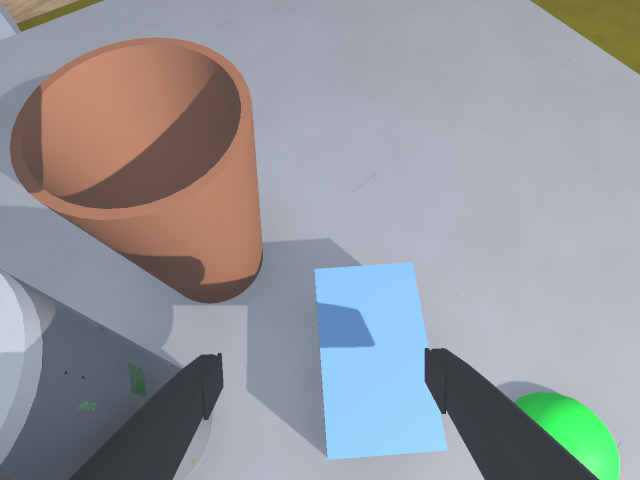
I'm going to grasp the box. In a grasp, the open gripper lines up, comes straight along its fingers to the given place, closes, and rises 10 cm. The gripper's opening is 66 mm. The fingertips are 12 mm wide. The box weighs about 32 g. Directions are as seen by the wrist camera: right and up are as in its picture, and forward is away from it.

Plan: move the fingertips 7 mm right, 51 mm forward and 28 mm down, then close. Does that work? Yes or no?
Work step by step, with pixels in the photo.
Open fingertips: [264, 396] and [410, 392]
Their height above the table: 8 mm
Way in: a finger hits the box at [436, 450].
Answer: No

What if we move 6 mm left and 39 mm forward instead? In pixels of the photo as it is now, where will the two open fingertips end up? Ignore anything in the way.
[230, 340] and [386, 336]

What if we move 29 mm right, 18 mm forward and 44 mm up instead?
[312, 235] and [490, 230]

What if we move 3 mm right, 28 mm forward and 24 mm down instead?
[246, 407] and [414, 403]

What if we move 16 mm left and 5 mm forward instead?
[179, 364] and [373, 359]
